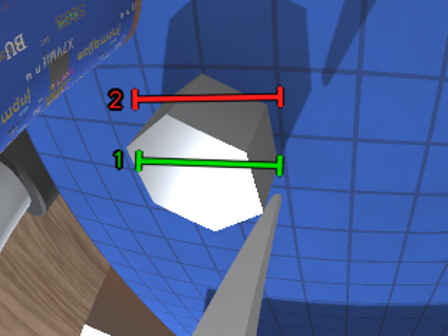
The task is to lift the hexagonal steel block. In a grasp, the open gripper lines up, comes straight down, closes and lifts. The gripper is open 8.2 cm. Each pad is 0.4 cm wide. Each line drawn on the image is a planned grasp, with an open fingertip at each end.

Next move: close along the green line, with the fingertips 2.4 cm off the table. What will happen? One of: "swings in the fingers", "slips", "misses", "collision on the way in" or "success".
success
